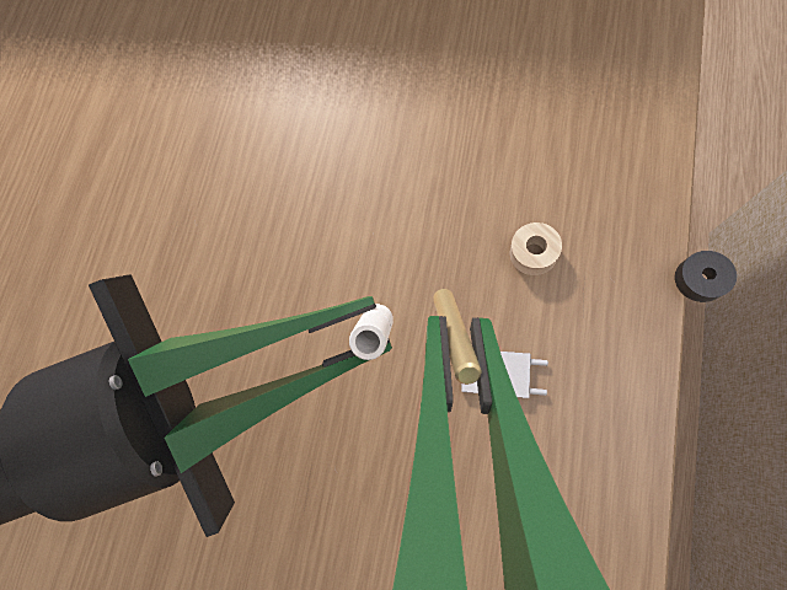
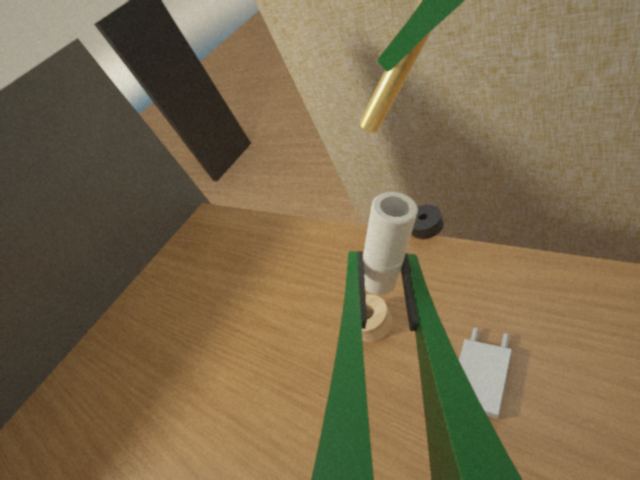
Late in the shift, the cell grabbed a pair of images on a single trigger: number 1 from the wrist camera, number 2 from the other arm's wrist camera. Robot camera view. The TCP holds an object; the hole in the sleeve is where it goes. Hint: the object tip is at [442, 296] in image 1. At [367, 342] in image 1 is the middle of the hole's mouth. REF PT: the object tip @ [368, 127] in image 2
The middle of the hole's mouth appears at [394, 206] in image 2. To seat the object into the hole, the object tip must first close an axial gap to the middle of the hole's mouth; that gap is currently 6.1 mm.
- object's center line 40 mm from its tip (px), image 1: [468, 373]
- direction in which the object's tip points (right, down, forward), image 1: [-0.04, -0.45, 0.89]
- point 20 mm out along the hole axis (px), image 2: [408, 145]
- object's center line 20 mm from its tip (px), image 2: [398, 68]
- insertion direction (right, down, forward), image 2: [-0.01, 0.66, 0.75]
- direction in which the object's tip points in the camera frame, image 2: [-0.32, 0.62, 0.72]
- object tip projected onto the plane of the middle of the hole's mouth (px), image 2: [366, 143]
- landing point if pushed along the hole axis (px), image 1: [442, 293]

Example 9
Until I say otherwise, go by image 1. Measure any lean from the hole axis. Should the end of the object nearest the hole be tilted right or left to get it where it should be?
right

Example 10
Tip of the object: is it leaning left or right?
Left.

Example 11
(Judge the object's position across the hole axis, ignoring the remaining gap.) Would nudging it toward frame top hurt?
Yes

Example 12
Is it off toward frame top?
Yes

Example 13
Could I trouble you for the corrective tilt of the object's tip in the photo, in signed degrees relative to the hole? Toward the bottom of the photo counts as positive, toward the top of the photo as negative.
+17°

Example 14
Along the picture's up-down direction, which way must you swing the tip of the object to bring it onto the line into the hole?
Downward
